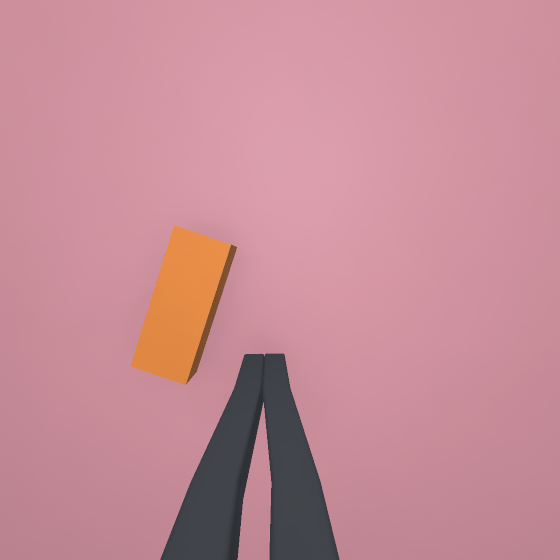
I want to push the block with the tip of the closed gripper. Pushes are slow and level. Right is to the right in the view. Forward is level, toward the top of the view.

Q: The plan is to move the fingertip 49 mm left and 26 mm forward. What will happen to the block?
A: It slides, and turns clockwise by about 50° (seen from above).

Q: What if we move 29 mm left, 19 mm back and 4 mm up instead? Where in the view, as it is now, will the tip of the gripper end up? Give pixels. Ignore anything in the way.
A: [199, 407]

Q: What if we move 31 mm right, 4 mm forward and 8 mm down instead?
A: [330, 347]
